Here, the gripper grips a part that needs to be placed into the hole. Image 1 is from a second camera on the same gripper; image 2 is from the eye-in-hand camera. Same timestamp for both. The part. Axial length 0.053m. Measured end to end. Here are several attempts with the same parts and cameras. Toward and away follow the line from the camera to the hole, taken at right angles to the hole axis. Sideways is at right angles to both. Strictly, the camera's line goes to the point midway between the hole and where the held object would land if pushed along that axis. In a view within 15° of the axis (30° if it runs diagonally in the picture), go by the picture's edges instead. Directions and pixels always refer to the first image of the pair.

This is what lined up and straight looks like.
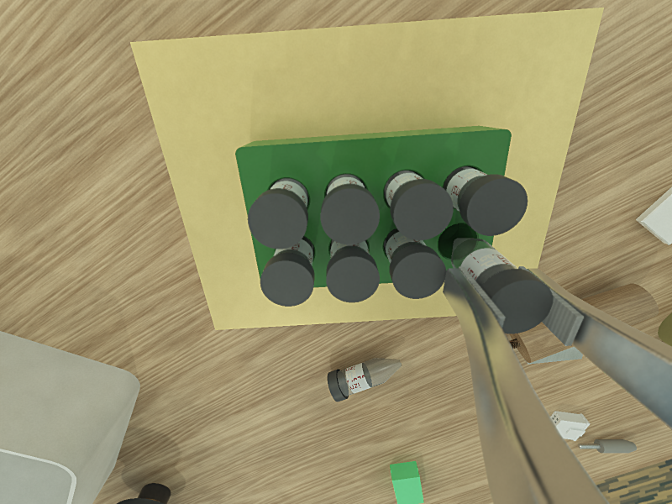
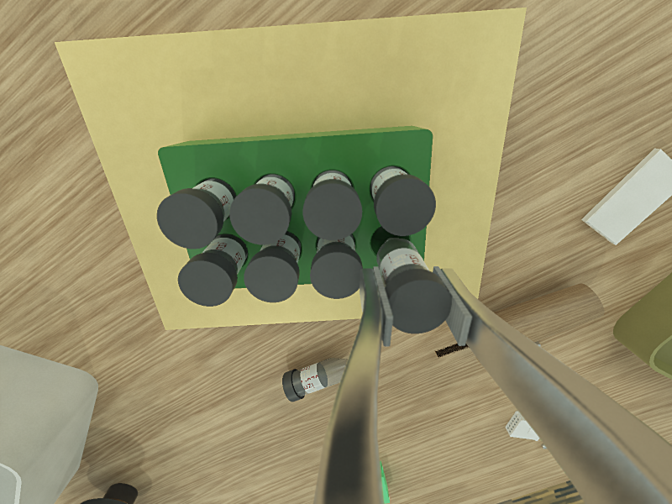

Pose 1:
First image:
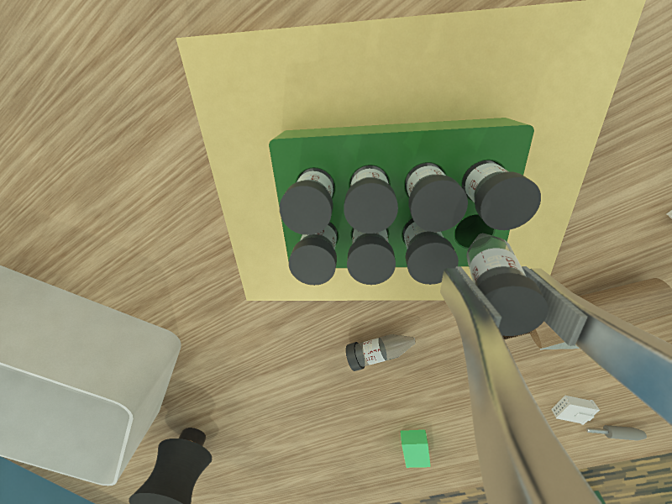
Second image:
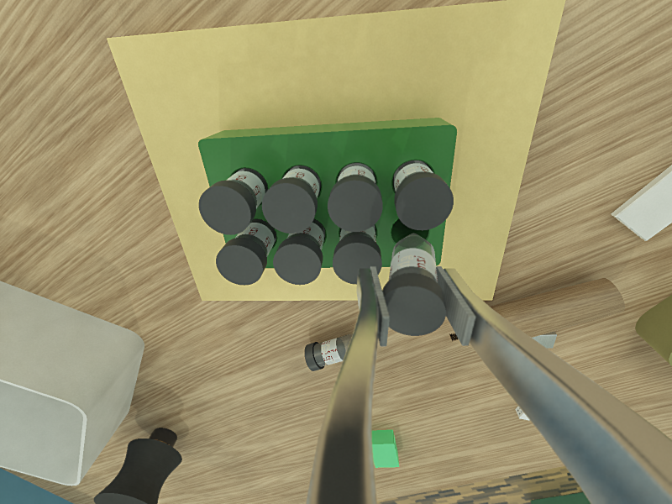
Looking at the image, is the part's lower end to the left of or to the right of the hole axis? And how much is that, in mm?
right, 1.5 mm
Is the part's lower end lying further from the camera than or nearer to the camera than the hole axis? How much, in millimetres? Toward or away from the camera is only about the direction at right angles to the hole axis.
nearer, 1.5 mm
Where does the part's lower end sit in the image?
(482, 237)
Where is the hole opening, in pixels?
(474, 232)

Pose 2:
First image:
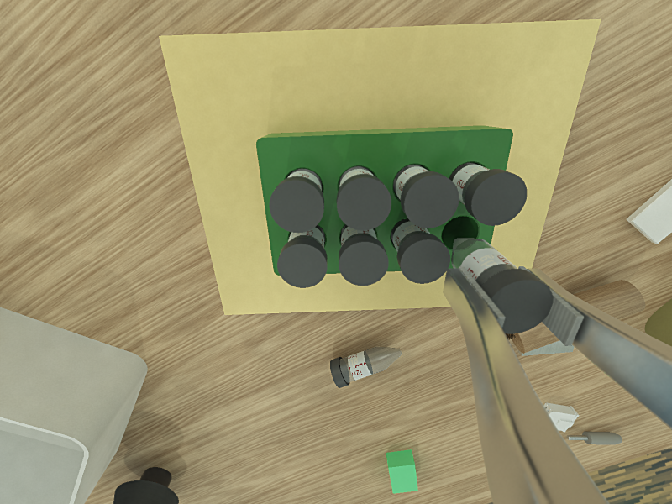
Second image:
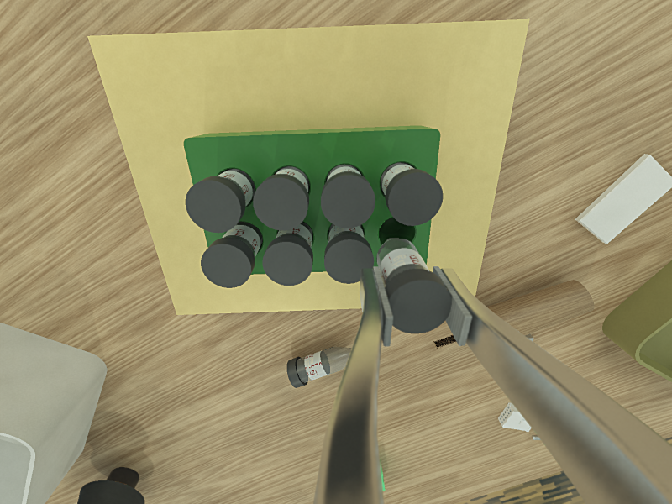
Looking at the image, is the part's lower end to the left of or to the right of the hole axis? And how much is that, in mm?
left, 3.5 mm
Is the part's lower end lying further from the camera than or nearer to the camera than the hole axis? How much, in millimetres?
nearer, 3.9 mm
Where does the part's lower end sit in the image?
(458, 242)
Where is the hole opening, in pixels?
(460, 233)

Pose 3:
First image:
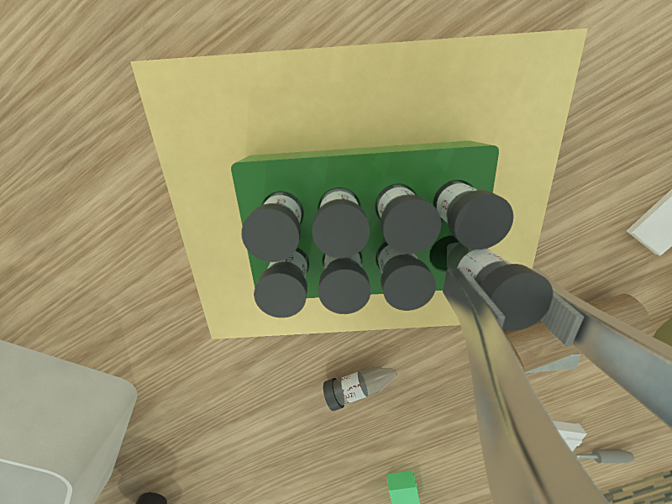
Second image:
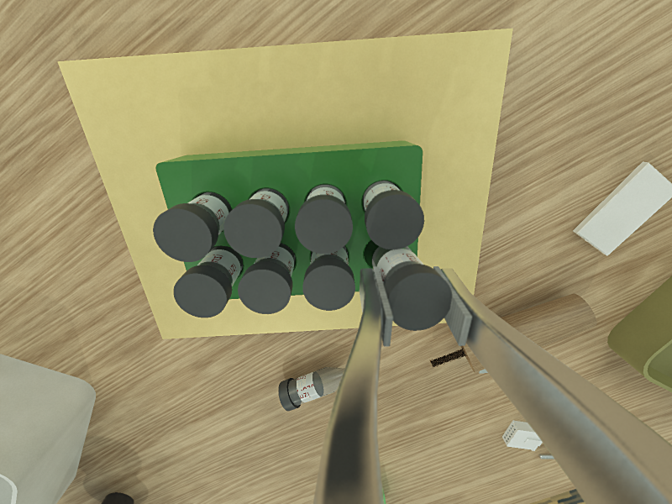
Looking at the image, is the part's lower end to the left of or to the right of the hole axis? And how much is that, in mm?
right, 2.6 mm
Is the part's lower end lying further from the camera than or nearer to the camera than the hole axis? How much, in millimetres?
nearer, 2.4 mm
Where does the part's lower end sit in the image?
(451, 247)
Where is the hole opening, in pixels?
(449, 254)

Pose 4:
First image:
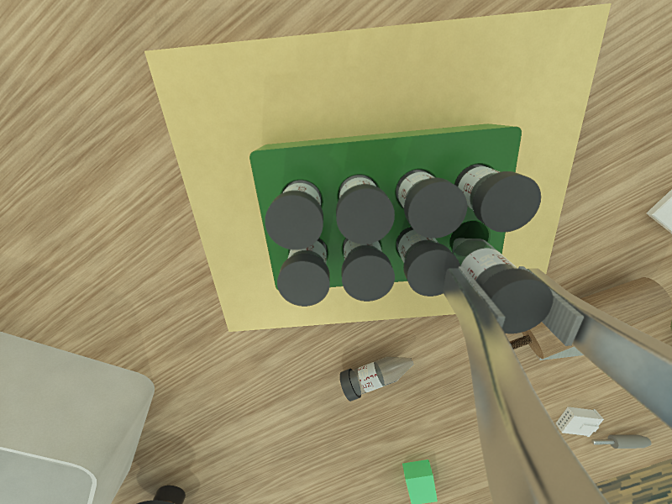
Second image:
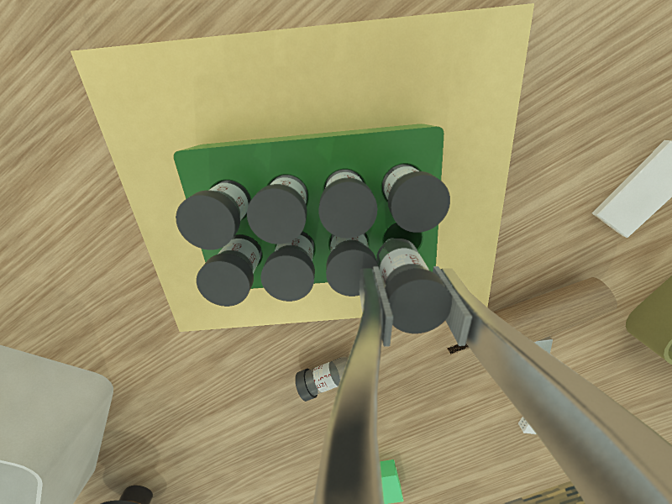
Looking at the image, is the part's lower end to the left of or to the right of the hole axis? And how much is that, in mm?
left, 4.8 mm
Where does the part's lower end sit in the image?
(457, 242)
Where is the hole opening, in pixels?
(469, 239)
